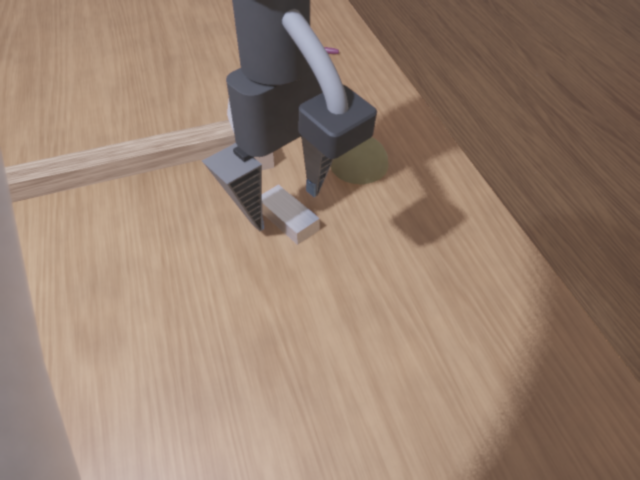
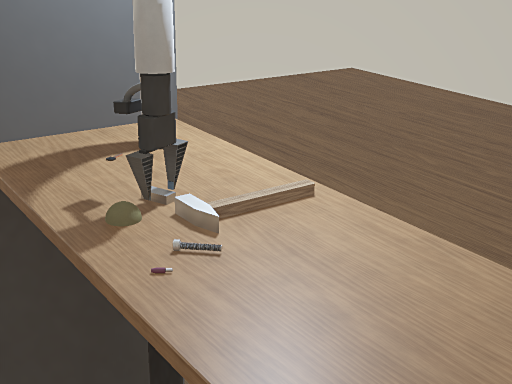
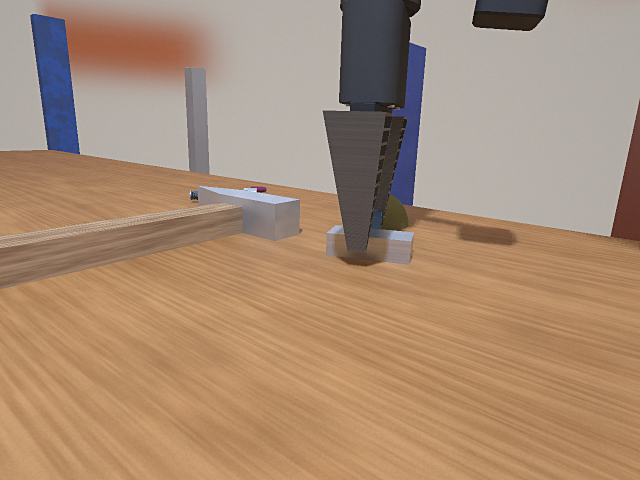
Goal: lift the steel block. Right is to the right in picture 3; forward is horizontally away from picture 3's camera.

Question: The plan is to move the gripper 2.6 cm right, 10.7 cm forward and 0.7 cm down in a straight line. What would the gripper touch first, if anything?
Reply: The steel block
